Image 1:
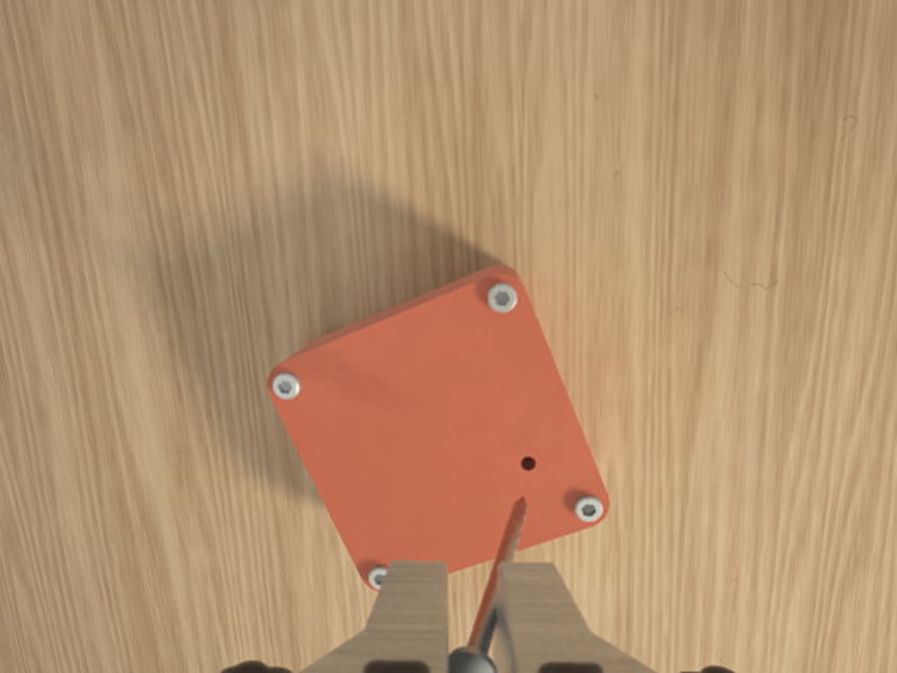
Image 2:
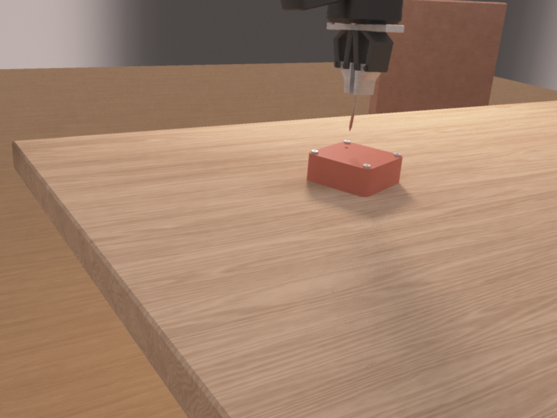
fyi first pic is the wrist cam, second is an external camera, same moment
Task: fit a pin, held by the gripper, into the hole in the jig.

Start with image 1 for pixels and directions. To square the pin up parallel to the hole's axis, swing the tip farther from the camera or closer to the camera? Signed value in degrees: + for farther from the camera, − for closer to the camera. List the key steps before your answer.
Tip at (523, 497)
30 mm back along its center line: (497, 581)
If it were straight, that would be at (531, 590)
The difference has a component of 8.9 px closer to the camera
At about 5.62 px/mm, that's 8.9 / 5.62 = 1.6 mm
Its back end leans asin(1.6 / 30) = 3° that way, so its tip points farther from the camera
Final answer: -3

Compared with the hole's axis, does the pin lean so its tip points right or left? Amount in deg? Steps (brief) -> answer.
Tip at (523, 497)
30 mm back along its center line: (497, 581)
If it were straight, that would be at (531, 590)
The difference has a component of 32.8 px left
At about 6.35 px/mm, that's 32.8 / 6.35 = 5.2 mm
Its back end leans asin(5.2 / 30) = 10° that way, so its tip points right
Final answer: Right, 10°
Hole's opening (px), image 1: (528, 463)
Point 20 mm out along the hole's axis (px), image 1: (533, 506)
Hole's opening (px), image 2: (346, 147)
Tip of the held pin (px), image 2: (349, 131)
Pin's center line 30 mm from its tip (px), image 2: (355, 101)
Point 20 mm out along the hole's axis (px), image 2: (348, 127)
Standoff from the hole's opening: 16.4 mm
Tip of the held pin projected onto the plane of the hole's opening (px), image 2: (347, 148)
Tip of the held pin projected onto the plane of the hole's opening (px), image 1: (520, 463)

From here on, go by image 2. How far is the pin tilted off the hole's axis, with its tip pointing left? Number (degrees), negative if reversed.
5
